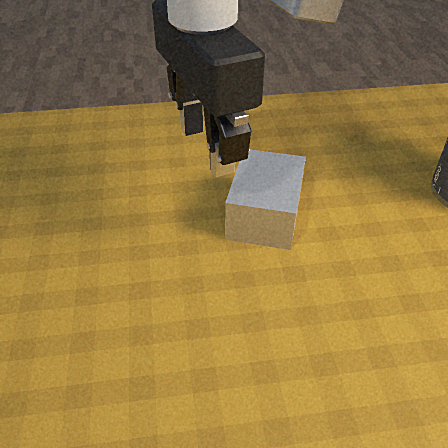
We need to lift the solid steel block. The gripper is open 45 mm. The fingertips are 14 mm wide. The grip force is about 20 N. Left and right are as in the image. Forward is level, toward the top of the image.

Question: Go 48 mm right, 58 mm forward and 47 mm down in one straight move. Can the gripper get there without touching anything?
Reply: No.
